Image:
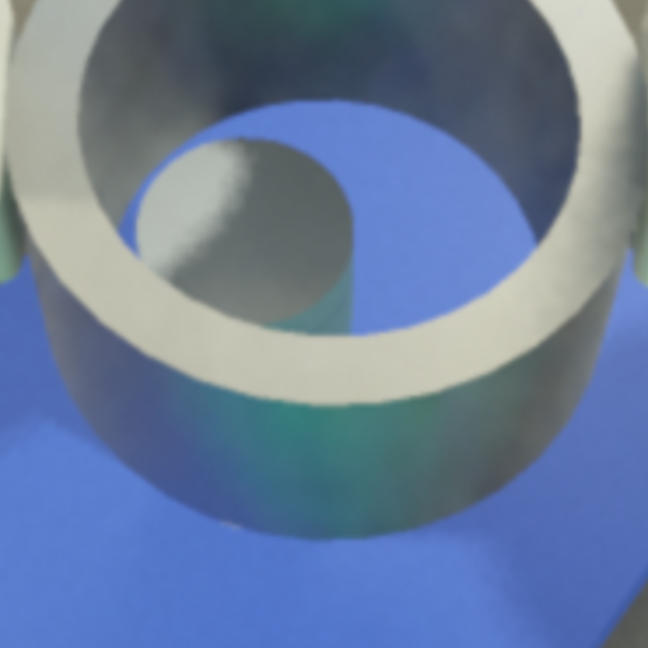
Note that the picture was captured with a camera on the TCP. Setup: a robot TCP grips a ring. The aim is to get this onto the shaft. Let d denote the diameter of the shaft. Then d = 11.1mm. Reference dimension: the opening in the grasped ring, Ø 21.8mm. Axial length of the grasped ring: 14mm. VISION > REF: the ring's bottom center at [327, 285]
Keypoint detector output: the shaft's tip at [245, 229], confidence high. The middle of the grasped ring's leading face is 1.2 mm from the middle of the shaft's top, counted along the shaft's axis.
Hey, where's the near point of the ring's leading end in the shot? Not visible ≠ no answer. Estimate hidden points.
[339, 542]

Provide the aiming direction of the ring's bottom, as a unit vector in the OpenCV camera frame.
[-0.06, 0.34, 0.94]

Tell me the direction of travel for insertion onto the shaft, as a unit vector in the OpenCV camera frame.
[-0.05, 0.35, 0.94]

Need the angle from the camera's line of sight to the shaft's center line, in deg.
32

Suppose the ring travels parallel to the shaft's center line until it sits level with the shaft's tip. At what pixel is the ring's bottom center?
[327, 297]

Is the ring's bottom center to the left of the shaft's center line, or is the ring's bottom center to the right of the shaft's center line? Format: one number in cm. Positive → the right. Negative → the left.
0.4

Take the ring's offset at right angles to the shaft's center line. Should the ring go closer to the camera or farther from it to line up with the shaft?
Farther

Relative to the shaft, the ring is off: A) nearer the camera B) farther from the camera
A
